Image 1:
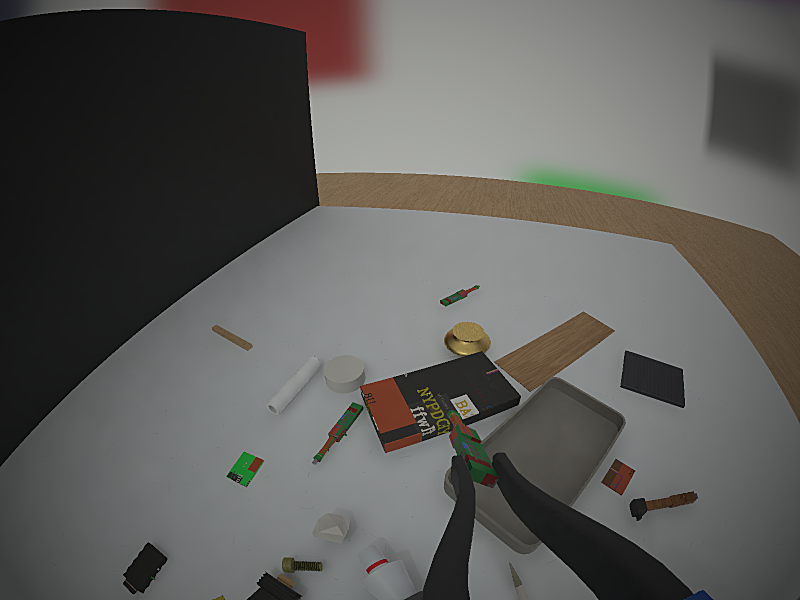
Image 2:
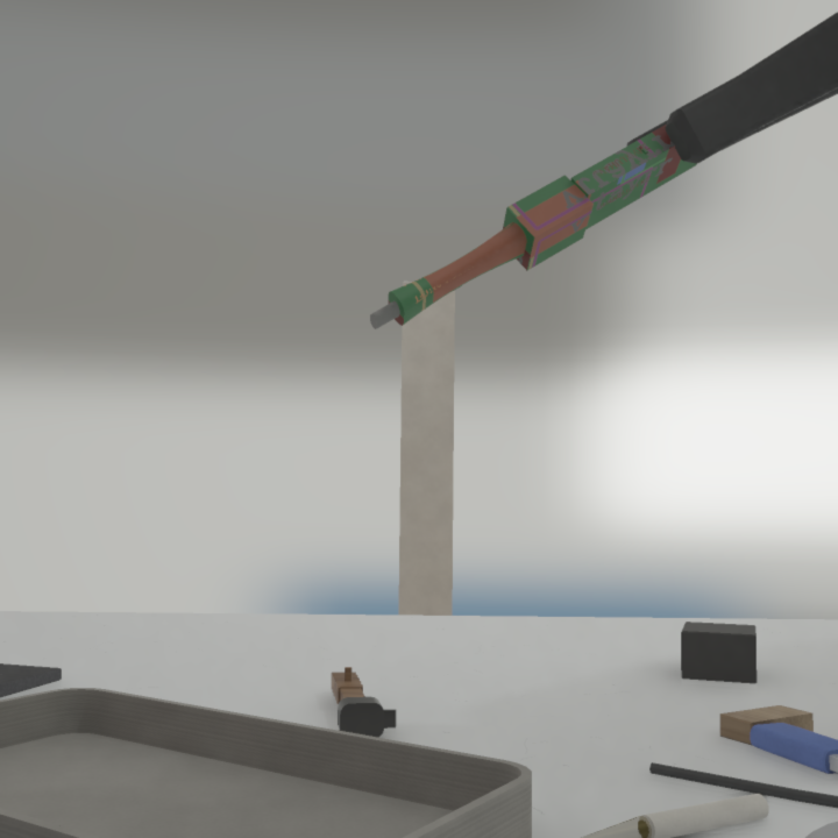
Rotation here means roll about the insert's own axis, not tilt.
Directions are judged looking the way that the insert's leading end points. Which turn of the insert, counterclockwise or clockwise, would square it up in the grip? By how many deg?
27 degrees counterclockwise
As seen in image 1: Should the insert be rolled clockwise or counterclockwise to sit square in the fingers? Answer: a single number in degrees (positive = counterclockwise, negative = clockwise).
+27
